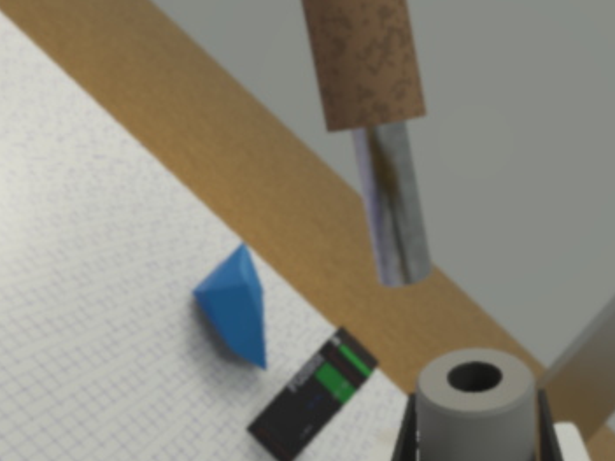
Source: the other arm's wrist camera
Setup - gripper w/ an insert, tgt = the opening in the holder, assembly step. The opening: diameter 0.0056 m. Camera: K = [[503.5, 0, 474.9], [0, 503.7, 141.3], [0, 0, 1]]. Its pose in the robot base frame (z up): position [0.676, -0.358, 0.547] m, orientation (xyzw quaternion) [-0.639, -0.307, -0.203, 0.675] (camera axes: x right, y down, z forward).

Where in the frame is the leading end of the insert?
(406, 276)
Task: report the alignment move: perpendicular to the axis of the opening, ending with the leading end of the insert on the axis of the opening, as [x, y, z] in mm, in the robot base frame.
[3.8, 3.6, 4.6]
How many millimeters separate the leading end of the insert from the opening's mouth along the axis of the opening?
12 mm
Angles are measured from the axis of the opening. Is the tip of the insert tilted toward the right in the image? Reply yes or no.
yes
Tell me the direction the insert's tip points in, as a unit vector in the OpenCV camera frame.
[0.16, 0.98, 0.10]
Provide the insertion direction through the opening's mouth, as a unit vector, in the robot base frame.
[0.67, 0.20, -0.71]
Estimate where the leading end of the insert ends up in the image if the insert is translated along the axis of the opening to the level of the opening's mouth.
(411, 394)
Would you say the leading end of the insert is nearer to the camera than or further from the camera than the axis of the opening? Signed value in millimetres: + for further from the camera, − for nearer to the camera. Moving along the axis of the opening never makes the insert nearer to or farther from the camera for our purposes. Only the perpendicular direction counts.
-2
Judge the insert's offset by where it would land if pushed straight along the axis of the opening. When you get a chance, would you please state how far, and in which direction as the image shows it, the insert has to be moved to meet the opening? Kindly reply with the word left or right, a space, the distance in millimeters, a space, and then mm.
right 7 mm
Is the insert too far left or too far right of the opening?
left
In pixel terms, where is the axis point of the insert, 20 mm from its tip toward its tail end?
(368, 74)
